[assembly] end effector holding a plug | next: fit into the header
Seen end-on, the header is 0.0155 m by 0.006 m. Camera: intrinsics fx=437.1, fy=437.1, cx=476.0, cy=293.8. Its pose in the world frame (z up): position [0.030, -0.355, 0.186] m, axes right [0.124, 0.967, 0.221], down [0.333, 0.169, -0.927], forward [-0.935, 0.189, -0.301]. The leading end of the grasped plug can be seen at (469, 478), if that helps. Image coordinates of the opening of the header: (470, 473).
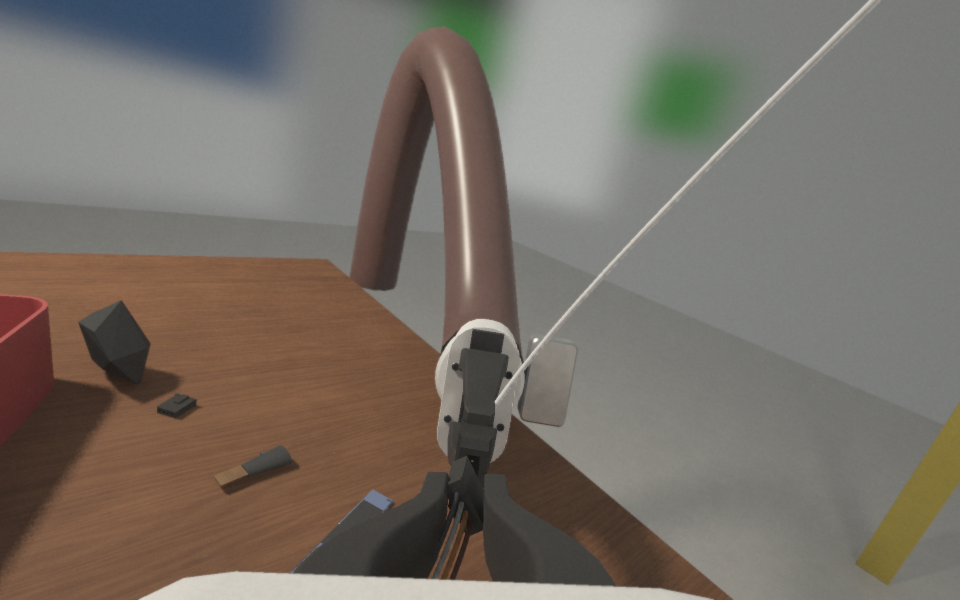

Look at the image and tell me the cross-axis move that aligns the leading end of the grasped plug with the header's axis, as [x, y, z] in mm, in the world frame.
[2.4, 1.7, -14.8]
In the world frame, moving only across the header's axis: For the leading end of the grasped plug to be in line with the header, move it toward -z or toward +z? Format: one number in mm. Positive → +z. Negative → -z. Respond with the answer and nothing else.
-14.8
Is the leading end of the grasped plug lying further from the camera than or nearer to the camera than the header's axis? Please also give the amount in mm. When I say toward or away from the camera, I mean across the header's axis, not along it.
Nearer, 15.1 mm
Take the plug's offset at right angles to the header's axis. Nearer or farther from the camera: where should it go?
farther
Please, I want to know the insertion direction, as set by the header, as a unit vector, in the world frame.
[-0.97, 0.20, -0.14]
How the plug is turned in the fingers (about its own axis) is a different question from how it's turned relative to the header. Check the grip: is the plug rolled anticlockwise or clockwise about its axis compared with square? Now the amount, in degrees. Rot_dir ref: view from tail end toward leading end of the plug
Anticlockwise, 27°
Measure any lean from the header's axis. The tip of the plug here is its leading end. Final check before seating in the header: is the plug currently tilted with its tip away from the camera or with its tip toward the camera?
It is tilted with its tip 6° away from the camera.
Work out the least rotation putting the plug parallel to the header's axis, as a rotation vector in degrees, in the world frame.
[1, 6, 3]
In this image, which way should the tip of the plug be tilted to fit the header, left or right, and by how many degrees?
Left, 2 degrees
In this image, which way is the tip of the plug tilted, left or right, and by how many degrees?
Right, 2 degrees
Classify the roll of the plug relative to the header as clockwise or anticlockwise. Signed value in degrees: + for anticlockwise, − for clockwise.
35
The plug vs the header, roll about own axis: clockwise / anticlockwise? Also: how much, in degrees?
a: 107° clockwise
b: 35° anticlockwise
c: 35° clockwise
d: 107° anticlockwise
b
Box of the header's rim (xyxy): [460, 454, 480, 491]
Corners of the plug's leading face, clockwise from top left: (452, 461), (467, 455), (486, 495), (471, 501)
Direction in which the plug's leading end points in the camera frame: [0.07, -0.05, 1.00]
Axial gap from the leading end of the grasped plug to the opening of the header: 27.4 mm
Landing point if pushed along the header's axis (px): (473, 438)
